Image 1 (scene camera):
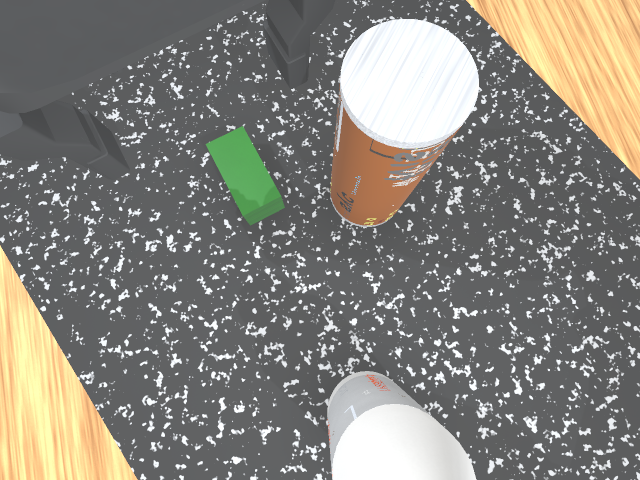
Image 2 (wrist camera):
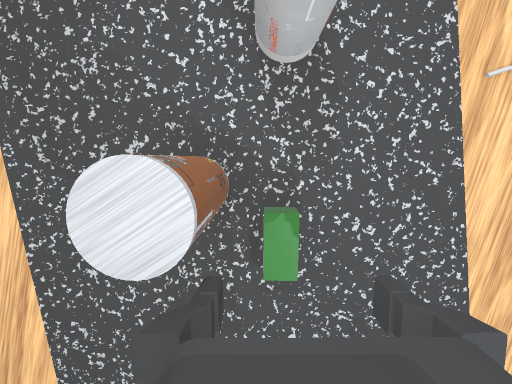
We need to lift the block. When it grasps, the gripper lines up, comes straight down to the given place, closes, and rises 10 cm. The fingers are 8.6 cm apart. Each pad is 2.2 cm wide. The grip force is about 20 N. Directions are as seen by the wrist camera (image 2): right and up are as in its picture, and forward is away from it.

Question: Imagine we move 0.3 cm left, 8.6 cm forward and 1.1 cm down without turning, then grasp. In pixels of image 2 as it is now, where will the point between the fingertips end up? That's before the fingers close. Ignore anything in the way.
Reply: [279, 271]

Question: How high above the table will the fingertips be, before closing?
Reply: 1.1 cm

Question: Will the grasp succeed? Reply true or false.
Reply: true

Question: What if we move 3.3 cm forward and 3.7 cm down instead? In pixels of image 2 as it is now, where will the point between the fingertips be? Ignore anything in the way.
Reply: [291, 331]

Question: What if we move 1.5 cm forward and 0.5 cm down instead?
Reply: [294, 294]

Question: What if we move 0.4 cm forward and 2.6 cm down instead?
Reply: [297, 336]
